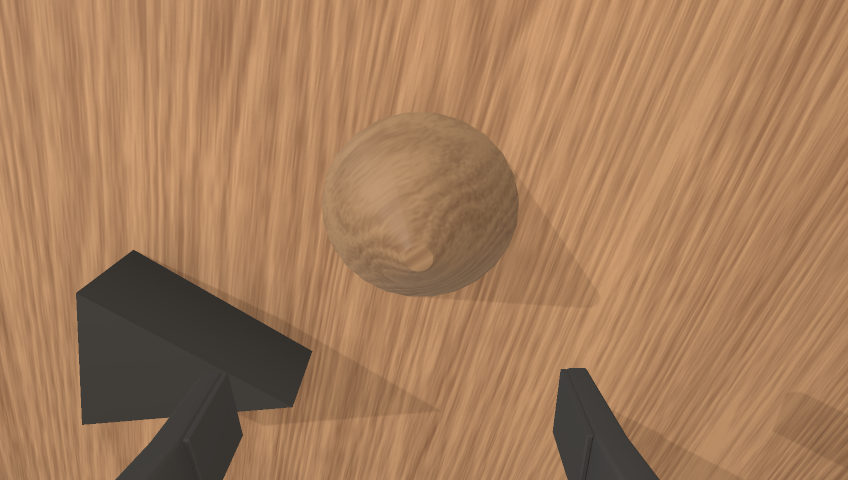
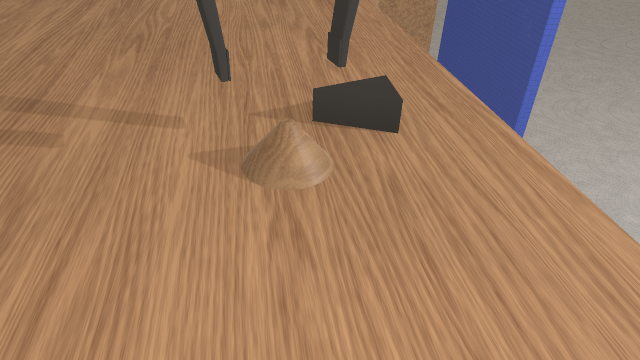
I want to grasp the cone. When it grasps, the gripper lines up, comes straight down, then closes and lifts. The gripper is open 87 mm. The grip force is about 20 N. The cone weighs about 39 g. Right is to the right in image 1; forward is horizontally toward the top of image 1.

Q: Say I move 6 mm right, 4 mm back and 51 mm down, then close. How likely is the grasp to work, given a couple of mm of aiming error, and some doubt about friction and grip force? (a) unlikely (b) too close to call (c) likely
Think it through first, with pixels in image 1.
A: Open fingertips: (305, 312) and (537, 309)
Their height above the table: 18 mm
Way in: clear.
The fingers overlap it by 1 mm from their tips.
They only catch its edge, so the first finger pushes it aside.
Answer: a

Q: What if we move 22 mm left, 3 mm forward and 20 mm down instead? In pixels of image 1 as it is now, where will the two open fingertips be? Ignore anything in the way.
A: (189, 349) and (470, 345)

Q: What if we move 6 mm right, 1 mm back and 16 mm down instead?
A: (277, 367) and (562, 364)
